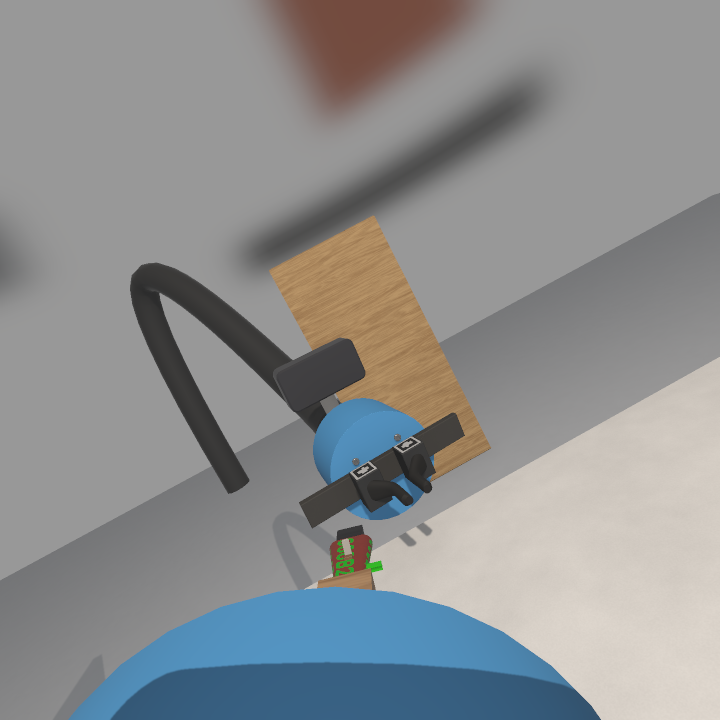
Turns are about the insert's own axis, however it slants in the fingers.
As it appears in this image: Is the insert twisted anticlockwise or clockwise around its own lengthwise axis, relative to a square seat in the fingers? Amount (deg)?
13° anticlockwise
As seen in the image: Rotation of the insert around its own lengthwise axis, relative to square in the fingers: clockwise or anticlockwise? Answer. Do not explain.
anticlockwise
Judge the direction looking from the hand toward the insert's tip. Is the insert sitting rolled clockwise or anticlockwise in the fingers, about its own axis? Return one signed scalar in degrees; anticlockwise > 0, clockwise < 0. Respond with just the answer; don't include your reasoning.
+13
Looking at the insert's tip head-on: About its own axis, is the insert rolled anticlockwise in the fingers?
no
